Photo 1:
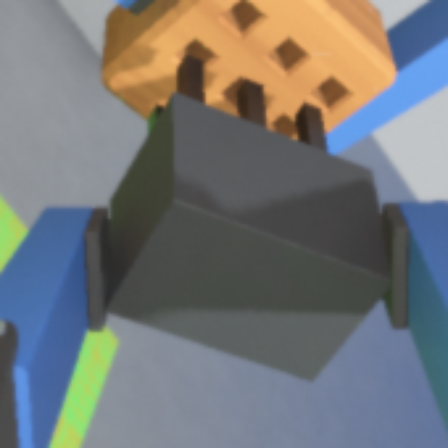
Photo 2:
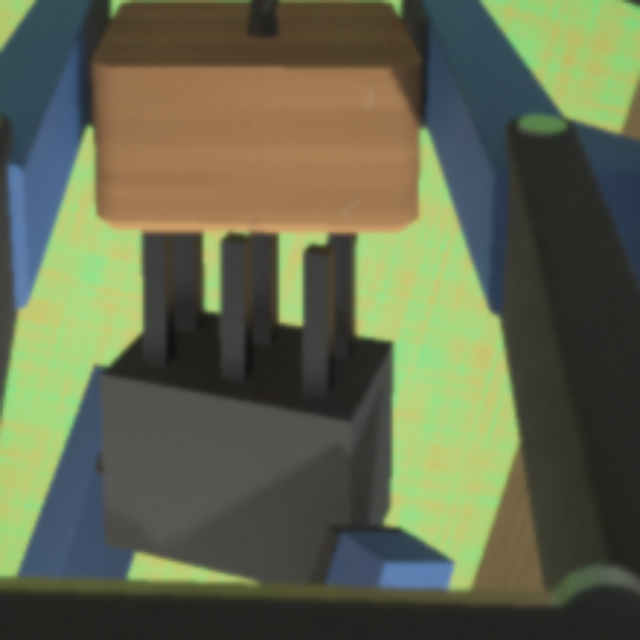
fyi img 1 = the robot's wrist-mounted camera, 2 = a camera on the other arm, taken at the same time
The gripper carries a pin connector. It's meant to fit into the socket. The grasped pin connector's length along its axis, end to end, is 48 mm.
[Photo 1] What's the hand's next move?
Roll the pin connector 19 degrees clockwise, as seen from its tail end. Move the pin connector 5.9 mm to the right and 2.4 mm nearer to the camera. Then slide it straight in.

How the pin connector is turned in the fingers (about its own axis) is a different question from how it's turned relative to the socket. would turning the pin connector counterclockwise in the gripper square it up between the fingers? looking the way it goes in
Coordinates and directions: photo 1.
yes

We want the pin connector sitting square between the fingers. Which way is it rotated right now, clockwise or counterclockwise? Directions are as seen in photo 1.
Right now it's rotated clockwise, by 29°.
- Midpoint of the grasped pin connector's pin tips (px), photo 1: (234, 113)
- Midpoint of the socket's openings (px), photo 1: (263, 76)
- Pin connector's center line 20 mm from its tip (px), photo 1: (239, 181)
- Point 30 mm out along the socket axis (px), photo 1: (273, 177)
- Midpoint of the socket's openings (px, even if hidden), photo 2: (263, 187)
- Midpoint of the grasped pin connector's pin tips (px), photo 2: (250, 222)
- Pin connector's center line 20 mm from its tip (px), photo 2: (250, 352)
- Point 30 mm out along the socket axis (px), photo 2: (263, 388)
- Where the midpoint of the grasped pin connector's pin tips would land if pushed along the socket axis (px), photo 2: (250, 173)
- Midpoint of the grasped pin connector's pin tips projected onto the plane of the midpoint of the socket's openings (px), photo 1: (232, 90)

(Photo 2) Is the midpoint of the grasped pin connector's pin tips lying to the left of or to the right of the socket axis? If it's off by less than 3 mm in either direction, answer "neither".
neither

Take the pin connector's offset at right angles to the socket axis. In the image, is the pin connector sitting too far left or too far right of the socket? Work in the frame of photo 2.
Left
